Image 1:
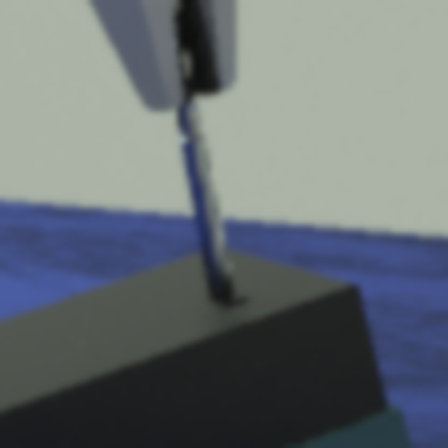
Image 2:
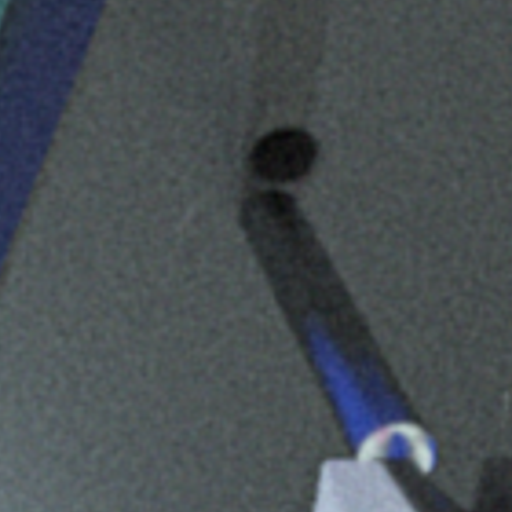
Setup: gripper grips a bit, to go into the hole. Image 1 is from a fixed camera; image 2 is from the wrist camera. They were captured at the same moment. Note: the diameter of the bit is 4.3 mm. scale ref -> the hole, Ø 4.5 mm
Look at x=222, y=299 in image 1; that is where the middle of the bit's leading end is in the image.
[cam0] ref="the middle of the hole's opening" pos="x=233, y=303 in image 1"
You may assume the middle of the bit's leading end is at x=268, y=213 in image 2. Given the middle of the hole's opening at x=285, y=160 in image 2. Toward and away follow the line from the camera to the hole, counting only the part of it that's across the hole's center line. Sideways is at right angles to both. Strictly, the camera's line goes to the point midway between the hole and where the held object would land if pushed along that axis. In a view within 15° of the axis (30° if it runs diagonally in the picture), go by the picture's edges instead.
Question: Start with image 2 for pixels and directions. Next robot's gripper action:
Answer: Tilt the bit's tail end 4.2 deg further from the camera, pivoting on its leading end. Move the bit 2.6 mm to the right and 3.2 mm nearer to the camera. Then guide it straight in.
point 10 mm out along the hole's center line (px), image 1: x=219, y=245
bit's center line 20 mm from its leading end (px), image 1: x=200, y=183
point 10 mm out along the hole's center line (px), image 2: x=328, y=242
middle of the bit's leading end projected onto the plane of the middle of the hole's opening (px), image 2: x=267, y=210
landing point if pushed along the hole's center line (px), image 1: x=223, y=301
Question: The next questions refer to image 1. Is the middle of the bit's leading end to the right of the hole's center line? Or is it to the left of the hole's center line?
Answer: left
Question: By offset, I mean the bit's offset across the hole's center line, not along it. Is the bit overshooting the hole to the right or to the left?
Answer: left
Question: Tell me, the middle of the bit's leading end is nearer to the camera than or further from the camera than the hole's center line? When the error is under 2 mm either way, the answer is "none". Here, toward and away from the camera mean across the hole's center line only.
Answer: further
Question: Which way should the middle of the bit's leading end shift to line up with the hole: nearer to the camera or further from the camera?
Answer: nearer
